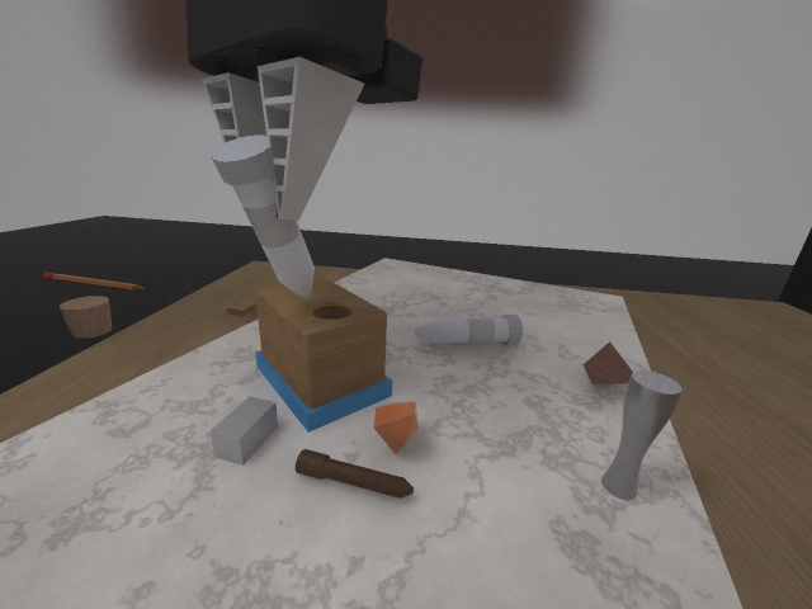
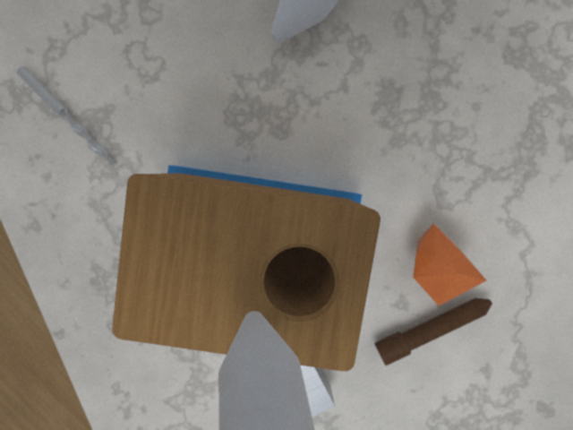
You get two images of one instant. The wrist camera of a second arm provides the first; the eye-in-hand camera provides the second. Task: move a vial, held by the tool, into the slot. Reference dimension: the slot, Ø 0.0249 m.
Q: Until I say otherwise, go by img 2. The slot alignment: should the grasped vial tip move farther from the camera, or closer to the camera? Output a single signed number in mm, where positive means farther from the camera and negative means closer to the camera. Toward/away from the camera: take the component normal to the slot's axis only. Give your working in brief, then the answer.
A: Img 2: leading end at [253, 317], slot at [299, 283]
Img 1: leading end at [306, 295], slot at [332, 310]
Let g be the gap along the axis, d the offset away from img 2's camera, and s the offset to the right in img 2
s ≈ -14.5 mm
In img 2 it looks 9.3 mm out along the axis: 0.29 g + 0.94 d + 0.18 s = 9.3
In img 1 it looks 10.1 mm out along the axis: 0.92 g - 0.21 d - 0.33 s = 10.1
Solving: g = 8.1 mm, d = 10.2 mm
=> -10.2
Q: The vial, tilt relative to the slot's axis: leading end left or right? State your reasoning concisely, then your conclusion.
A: Leading end at [253, 317]
30 mm back along its center line: [263, 403]
If it were straight, that would be at [243, 364]
The difference has a component of 22.6 px right
At about 3.96 px/mm, that's 22.6 / 3.96 = 5.7 mm
Its rear end leans asin(5.7 / 30) = 11° that way, so its leading end points left
=> left
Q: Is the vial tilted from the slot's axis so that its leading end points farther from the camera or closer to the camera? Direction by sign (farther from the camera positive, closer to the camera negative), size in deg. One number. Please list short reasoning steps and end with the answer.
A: If it were straight, the vial would be seen about 22° from end-on
It's seen about 46° from end-on
Its rear end leans 46 - 22 = 24° farther from the camera, so its leading end points closer to the camera
=> -24
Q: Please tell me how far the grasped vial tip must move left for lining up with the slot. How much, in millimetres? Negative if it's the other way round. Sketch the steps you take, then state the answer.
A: Leading end at [253, 317], slot at [299, 283]
Gap along the axis ≈ 8.1 mm
Pushed straight in, it lands at [255, 308]
Its miss has a component of 41.8 px left
Scale that way ≈ 2.89 px/mm
Offset = 41.8 / 2.89 = 14.5 mm
=> -14.5
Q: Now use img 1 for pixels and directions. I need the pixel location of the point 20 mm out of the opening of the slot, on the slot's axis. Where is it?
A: [331, 281]
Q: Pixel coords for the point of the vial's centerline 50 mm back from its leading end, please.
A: [278, 232]
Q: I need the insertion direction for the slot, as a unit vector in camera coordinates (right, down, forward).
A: [-0.05, 0.93, 0.37]
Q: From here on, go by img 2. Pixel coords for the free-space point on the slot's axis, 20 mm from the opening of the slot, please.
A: [301, 303]
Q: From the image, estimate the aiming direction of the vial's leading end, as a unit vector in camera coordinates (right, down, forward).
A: [-0.16, -0.51, 0.85]
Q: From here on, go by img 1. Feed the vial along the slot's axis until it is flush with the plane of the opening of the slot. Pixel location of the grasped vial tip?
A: [306, 307]
